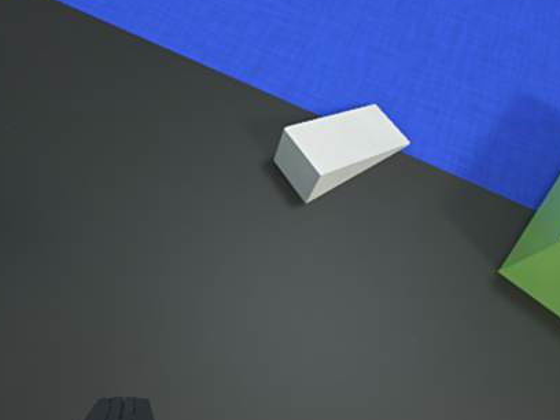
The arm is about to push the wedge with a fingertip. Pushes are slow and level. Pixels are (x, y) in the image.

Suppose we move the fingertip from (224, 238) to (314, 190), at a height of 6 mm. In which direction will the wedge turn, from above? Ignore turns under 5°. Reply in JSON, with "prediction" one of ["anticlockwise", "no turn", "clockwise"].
{"prediction": "anticlockwise"}
